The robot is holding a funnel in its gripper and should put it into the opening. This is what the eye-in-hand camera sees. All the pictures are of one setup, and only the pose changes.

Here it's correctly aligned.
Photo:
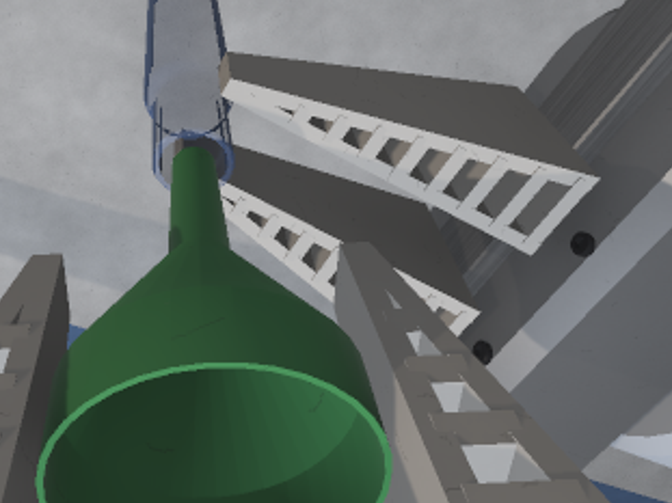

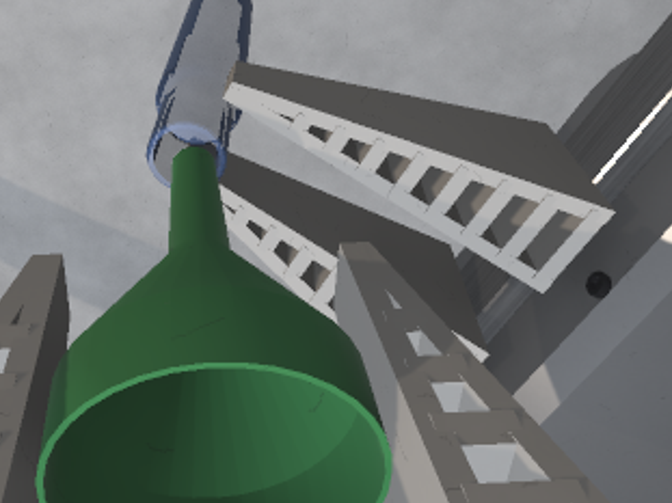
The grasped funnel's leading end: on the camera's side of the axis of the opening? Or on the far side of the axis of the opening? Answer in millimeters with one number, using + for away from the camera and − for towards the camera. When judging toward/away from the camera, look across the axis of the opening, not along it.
-1
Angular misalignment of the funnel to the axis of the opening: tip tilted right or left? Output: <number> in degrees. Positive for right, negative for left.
-10
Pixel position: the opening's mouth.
[185, 158]
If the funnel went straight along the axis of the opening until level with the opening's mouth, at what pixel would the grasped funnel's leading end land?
[195, 155]

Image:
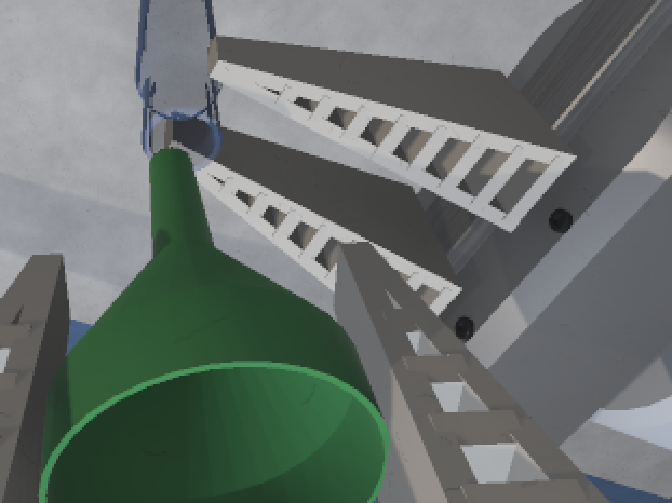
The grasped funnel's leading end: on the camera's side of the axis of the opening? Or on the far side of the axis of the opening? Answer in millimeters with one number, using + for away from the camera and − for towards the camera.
1
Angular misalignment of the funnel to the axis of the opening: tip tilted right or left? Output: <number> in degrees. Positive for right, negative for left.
-5
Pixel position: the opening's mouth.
[182, 141]
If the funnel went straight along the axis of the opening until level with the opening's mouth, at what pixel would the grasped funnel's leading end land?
[170, 147]

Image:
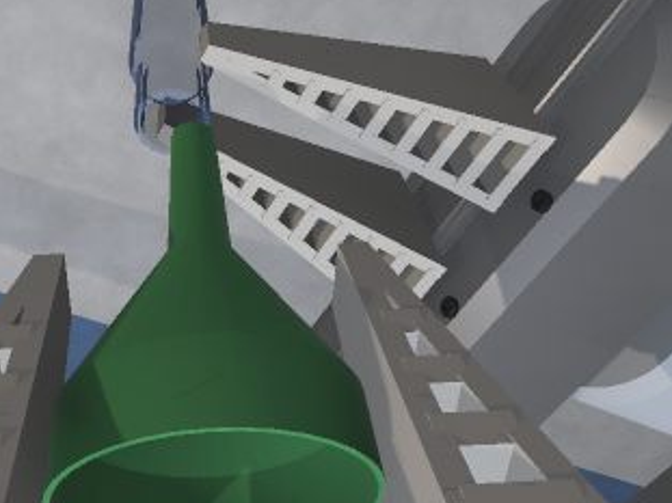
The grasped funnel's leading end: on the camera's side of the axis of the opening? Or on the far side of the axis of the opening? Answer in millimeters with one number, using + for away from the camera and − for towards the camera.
-4
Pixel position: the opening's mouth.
[172, 123]
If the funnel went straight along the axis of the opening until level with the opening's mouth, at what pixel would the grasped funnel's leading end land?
[190, 106]

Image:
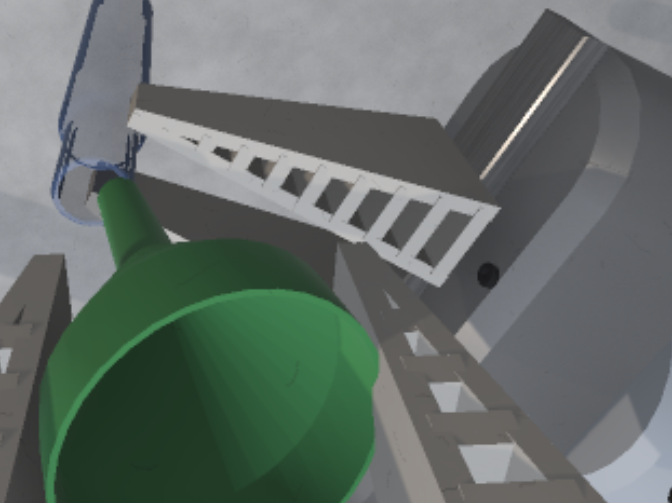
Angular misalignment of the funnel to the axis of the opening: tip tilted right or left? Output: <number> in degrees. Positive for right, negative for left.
-14
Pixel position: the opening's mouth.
[92, 193]
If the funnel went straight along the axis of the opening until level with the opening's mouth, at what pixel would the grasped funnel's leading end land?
[119, 193]

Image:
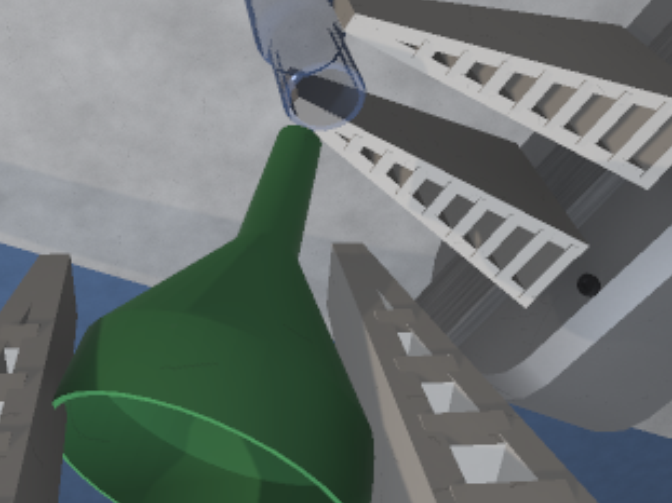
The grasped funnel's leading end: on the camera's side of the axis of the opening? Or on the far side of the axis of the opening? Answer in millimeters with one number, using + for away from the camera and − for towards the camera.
3
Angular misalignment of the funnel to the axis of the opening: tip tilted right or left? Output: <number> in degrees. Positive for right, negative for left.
23
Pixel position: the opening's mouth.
[324, 98]
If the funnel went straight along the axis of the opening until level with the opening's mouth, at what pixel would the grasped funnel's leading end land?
[293, 120]

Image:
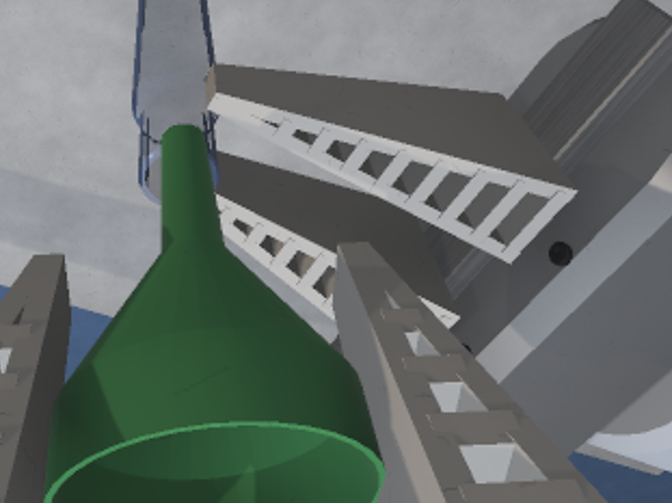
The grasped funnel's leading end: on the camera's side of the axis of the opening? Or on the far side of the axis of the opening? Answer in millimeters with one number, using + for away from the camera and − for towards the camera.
-10
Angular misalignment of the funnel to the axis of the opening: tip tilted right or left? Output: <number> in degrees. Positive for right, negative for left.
-2
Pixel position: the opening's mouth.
[178, 178]
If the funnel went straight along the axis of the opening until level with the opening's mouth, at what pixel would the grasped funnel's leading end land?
[183, 137]

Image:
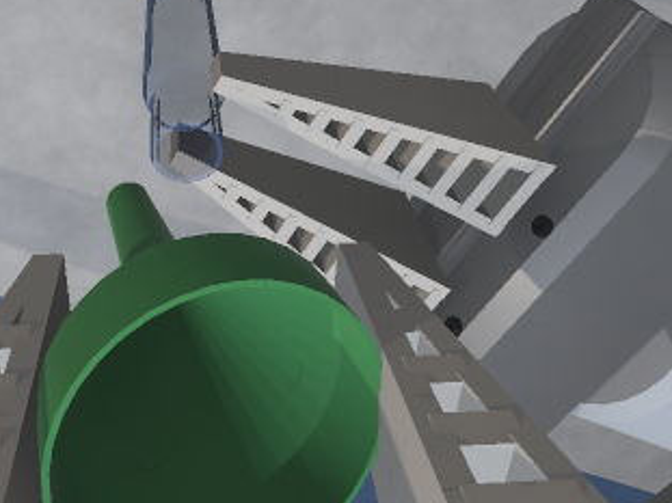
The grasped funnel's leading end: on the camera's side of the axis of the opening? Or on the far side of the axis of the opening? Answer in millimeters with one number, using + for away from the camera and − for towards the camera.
1
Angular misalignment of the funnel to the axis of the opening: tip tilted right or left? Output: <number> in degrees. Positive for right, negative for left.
-13
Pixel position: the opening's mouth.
[187, 152]
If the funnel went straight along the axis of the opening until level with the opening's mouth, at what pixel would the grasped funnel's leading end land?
[130, 155]
